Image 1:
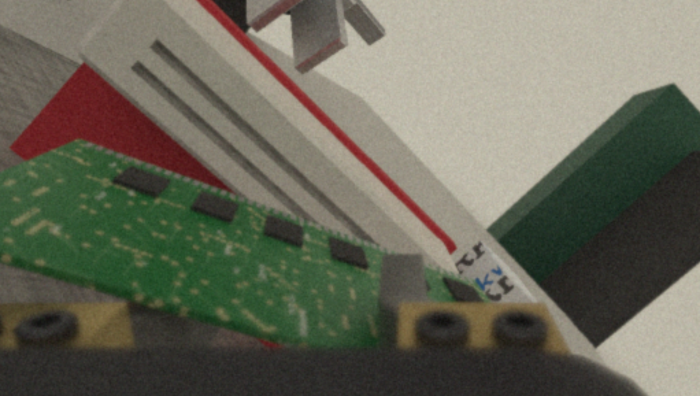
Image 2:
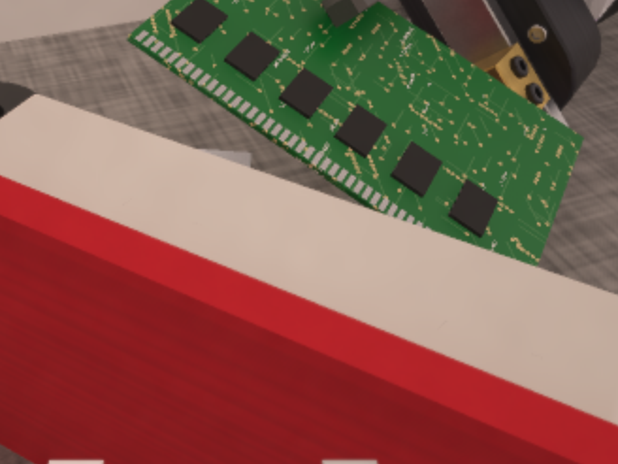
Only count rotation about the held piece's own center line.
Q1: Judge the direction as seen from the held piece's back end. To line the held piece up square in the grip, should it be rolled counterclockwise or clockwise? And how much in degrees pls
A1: Counterclockwise, 24°
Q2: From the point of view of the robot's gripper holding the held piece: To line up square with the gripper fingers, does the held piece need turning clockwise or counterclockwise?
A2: Counterclockwise
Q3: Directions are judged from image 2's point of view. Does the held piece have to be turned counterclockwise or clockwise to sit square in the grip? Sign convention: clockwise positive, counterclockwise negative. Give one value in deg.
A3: 24
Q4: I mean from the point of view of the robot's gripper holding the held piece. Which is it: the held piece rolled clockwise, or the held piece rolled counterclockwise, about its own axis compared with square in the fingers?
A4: Clockwise
